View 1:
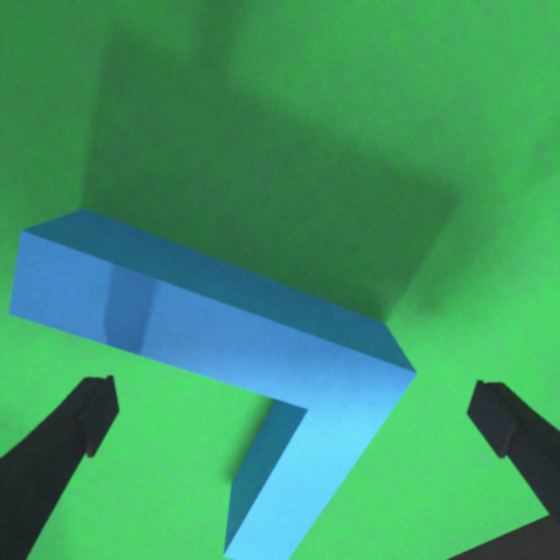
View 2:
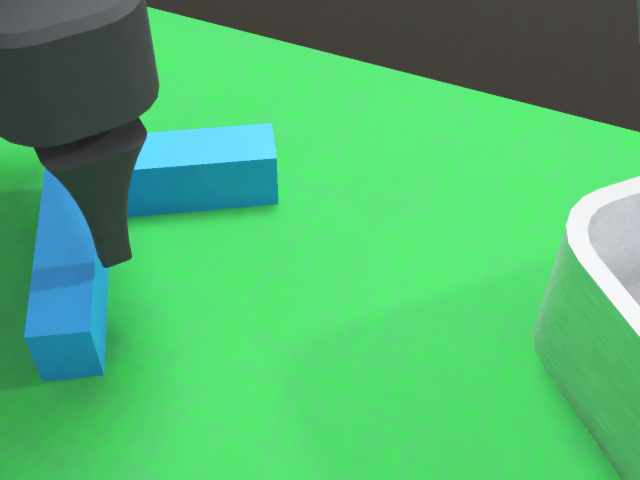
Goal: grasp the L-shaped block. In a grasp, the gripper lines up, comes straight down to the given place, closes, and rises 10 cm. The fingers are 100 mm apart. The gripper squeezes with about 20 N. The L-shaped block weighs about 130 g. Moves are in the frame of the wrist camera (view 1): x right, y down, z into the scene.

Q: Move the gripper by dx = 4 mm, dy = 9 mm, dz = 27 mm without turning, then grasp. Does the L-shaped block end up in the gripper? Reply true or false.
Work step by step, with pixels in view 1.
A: Open fingertips: (165, 393) and (439, 396)
Their height above the table: 16 mm
Way in: clear.
The fingers overlap it by 14 mm from their tips.
Width at the pads: 30 mm
Once gripped, the pads press on it about 10° from head-on.
Weight: about 130 g
Center of mass: (258, 386), 27 mm horizontally from the middle of where it's gripped
The pads can hold that.
Answer: true
